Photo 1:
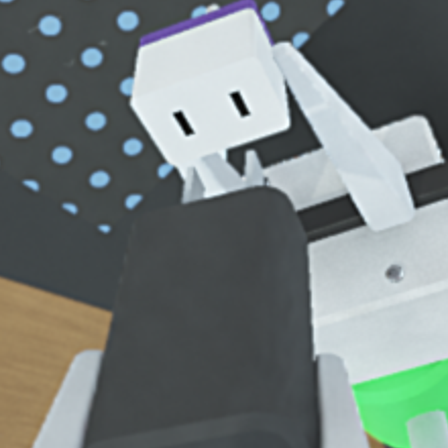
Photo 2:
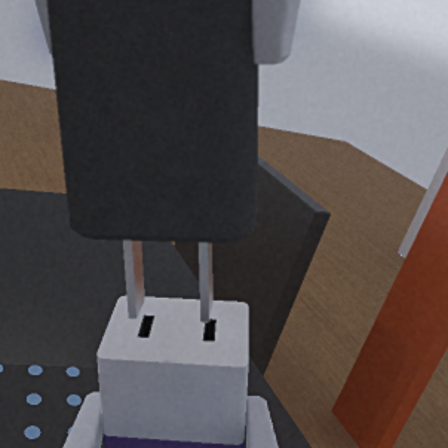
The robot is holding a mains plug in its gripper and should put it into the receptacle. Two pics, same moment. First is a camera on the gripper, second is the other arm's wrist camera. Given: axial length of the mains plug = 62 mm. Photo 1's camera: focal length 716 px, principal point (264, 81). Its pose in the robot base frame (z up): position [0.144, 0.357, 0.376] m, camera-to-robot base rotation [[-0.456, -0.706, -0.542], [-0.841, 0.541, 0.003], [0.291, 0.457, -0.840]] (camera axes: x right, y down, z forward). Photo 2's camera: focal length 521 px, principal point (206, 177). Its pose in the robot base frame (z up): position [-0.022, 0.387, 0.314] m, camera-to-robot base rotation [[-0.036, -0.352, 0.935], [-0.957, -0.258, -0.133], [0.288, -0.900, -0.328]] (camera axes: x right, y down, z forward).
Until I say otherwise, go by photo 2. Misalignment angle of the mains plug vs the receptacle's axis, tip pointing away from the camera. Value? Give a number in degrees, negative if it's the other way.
-4

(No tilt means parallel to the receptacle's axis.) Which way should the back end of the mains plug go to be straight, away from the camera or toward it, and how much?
Toward the camera, 4 degrees.

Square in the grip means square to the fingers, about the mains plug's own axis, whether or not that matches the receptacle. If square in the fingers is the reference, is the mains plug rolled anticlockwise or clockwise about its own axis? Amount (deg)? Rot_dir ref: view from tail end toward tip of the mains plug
19° anticlockwise

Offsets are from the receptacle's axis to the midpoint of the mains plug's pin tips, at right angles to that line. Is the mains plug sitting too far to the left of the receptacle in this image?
Yes

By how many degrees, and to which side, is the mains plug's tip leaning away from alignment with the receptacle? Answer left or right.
2 degrees, right

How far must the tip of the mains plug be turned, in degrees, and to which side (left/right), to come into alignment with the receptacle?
2 degrees, left

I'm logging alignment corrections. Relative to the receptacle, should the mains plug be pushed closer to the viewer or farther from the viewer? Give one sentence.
It should be pushed farther from the viewer.

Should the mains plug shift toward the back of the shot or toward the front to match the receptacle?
Toward the back
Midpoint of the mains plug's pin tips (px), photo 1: (225, 168)
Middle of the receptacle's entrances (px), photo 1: (211, 114)
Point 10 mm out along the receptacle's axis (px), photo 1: (211, 146)
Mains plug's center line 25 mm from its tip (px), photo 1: (218, 263)
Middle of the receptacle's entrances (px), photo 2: (177, 327)
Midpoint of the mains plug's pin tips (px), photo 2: (171, 312)
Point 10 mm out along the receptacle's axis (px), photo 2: (177, 284)
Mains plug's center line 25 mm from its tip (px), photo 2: (165, 178)
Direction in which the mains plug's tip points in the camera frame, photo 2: [0.02, 0.96, 0.29]
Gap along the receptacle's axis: 9 mm
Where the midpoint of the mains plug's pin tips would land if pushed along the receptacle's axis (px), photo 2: (172, 353)
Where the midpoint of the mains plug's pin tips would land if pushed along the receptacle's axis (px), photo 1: (225, 139)

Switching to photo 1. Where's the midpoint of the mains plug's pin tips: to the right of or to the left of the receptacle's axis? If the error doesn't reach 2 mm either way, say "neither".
Right

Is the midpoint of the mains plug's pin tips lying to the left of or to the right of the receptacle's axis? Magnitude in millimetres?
3 mm right
